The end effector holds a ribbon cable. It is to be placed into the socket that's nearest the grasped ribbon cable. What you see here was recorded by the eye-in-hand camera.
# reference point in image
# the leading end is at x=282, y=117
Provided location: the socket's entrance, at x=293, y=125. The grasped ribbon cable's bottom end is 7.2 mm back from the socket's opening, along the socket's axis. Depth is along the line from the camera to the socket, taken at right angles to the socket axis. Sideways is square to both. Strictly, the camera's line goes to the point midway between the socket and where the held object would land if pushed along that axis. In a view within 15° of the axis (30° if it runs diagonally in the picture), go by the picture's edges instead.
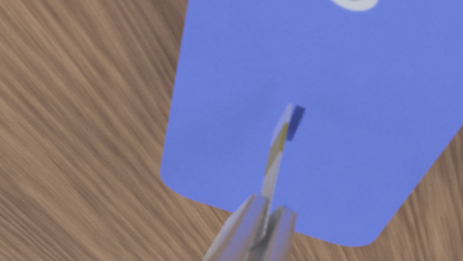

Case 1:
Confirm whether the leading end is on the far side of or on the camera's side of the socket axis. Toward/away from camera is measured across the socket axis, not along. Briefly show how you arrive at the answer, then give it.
Leading end at x=282, y=117, socket at x=293, y=125
Gap along the axis ≈ 7.2 mm
Pushed straight in, it lands at x=292, y=88
Its miss has a component of 33.8 px towards the camera
Scale that way ≈ 2.98 px/mm
Offset = 33.8 / 2.98 = 11.3 mm
=> Camera's side

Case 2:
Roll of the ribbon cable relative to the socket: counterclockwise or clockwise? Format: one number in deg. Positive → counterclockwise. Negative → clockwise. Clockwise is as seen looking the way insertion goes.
-3

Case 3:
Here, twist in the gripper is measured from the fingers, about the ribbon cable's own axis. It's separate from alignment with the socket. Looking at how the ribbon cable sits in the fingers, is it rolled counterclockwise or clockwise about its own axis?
Counterclockwise

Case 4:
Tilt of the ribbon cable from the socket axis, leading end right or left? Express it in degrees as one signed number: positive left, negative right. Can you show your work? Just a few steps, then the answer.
Leading end at x=282, y=117
20 mm back along its center line: x=262, y=214
If it were straight, that would be at x=253, y=207
The difference has a component of 10.9 px right
At about 6.11 px/mm, that's 10.9 / 6.11 = 1.8 mm
Its rear end leans asin(1.8 / 20) = 5° that way, so its leading end points left
=> +5
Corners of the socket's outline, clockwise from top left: x=296, y=105, x=305, y=109, x=291, y=142, x=282, y=139
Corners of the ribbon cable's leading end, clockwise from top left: x=288, y=102, x=292, y=104, x=277, y=131, x=273, y=130
